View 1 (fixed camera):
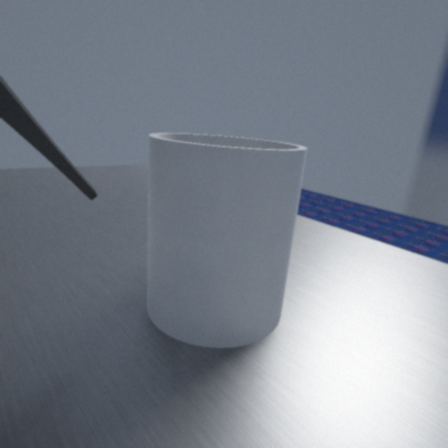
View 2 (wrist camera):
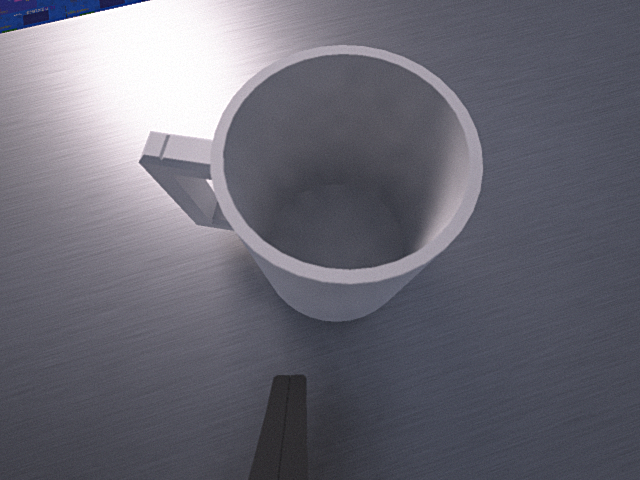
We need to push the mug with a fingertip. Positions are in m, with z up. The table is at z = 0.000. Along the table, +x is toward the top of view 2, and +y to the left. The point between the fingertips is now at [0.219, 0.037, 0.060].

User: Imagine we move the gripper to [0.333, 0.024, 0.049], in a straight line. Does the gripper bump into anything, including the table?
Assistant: Yes.

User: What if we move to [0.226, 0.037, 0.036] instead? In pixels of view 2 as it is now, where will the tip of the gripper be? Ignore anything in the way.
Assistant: [296, 357]

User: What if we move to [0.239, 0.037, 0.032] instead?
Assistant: [297, 322]

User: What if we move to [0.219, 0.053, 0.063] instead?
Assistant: [235, 379]

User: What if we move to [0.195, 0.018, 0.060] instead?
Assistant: [357, 471]

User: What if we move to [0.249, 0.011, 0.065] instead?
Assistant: [374, 279]

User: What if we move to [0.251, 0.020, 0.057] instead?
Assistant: [344, 278]

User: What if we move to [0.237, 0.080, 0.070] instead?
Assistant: [142, 317]

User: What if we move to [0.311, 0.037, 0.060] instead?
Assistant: [296, 122]
